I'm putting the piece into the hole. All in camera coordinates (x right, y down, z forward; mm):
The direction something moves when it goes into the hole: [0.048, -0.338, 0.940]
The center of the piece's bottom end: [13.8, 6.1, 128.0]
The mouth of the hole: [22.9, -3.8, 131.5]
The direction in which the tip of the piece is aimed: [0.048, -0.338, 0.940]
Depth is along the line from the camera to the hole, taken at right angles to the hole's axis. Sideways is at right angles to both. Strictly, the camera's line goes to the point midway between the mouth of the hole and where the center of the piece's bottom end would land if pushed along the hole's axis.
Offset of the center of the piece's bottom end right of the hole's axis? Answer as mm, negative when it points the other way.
-10.7
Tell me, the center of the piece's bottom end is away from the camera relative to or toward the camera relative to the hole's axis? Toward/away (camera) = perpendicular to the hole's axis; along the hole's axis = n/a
away
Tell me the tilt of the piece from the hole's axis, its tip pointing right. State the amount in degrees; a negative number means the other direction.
0
